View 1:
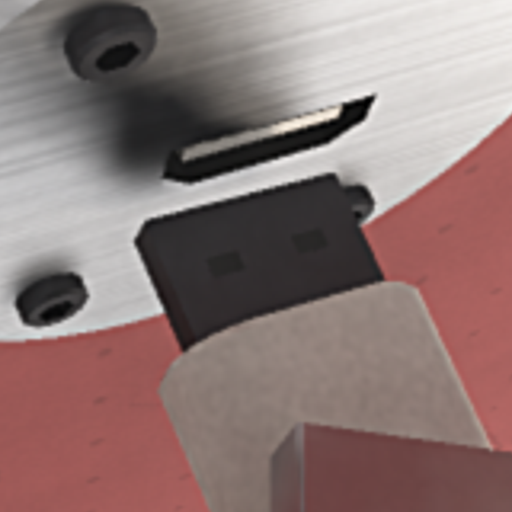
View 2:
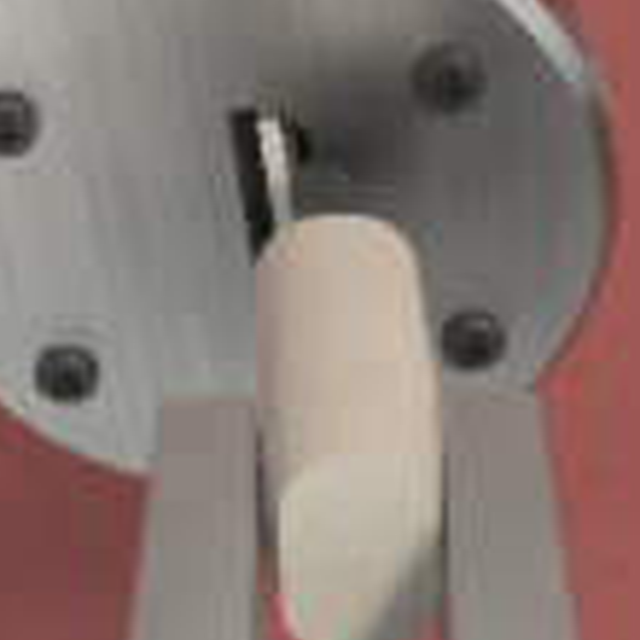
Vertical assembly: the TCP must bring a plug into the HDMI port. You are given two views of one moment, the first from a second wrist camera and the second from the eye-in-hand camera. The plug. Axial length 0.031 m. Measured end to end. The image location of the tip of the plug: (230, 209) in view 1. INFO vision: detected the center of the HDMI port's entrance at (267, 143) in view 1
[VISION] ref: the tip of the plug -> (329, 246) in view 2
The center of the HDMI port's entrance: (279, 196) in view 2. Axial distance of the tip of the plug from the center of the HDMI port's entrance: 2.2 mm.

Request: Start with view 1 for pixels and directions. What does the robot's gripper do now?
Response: Swing the plug's rear end 4° toward the camera, pivoting on its tip. Turn it 6° counterclockwise, as seen from its rear end. Shift the plug 4.0 mm right and 1.7 mm toward the camera. Then push it straight in.
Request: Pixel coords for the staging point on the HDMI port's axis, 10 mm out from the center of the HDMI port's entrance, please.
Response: (333, 276)
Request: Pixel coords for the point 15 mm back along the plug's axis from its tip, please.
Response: (324, 417)
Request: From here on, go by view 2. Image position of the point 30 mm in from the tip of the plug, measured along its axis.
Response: (358, 549)
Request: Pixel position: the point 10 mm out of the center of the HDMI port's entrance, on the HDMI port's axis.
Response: (274, 283)
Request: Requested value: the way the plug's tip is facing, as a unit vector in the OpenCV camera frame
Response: [-0.06, -0.64, 0.77]
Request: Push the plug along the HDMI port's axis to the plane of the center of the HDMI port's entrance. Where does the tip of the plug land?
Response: (329, 228)
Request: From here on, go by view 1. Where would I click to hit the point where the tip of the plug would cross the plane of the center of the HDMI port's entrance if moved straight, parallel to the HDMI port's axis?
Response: (216, 180)
